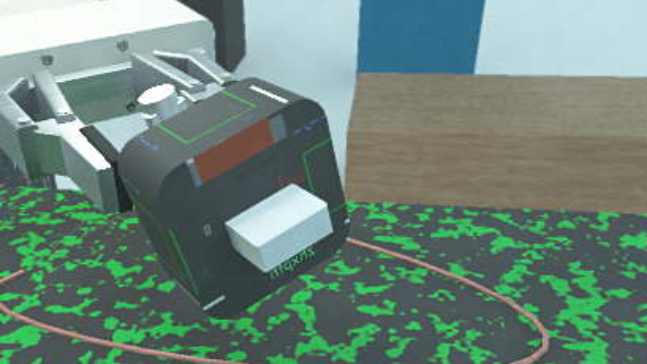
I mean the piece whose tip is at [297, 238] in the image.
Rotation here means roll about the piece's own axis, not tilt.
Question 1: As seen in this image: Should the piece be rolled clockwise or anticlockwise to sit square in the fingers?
Clockwise
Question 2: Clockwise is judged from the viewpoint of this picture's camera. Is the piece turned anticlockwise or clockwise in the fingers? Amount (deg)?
14° anticlockwise
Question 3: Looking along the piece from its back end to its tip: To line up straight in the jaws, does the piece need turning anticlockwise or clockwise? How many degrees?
14° anticlockwise
